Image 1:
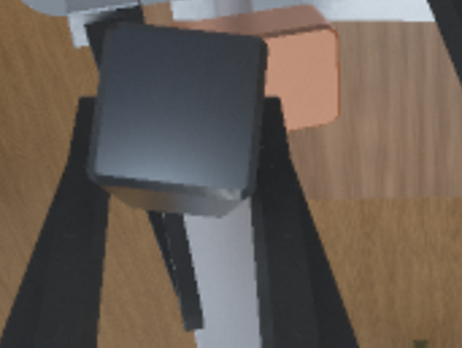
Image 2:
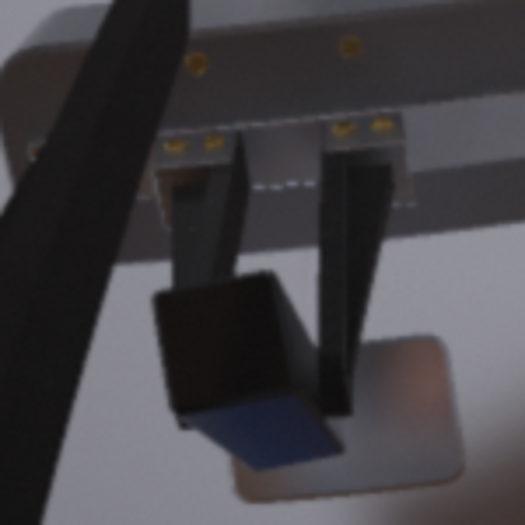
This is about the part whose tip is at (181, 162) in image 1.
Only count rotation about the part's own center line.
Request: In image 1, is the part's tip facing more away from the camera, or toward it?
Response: away

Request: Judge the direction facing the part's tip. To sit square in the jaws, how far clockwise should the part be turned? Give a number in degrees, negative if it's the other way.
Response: 6

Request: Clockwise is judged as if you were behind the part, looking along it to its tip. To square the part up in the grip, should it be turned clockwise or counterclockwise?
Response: counterclockwise

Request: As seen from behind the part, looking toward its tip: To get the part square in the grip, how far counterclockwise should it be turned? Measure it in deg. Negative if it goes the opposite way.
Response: 6
